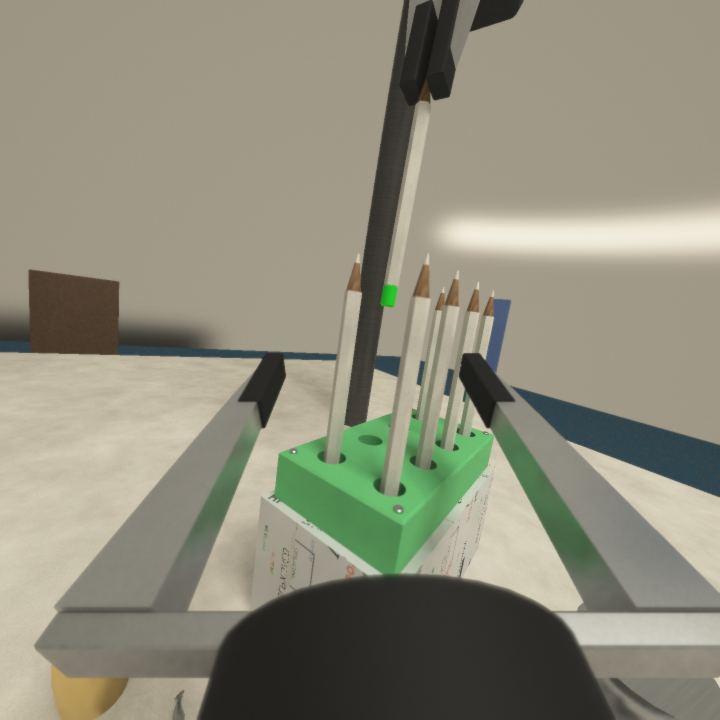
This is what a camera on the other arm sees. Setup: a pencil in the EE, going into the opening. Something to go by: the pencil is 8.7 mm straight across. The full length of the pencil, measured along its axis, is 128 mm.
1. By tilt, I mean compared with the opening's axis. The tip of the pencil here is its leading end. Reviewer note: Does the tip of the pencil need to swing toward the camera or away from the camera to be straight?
The tip needs to swing 2° toward the camera.
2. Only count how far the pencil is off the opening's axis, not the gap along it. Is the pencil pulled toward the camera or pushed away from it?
pushed
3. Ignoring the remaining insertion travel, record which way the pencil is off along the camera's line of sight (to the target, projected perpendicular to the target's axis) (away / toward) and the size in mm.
Away, 3.7 mm
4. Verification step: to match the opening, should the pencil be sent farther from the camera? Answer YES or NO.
NO
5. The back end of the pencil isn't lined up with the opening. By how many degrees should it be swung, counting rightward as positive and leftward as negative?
-2°
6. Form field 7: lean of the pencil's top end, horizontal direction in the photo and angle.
Right, 2°
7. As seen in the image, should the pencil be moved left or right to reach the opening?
Right
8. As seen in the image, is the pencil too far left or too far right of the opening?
Too far left
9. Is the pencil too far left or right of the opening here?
left
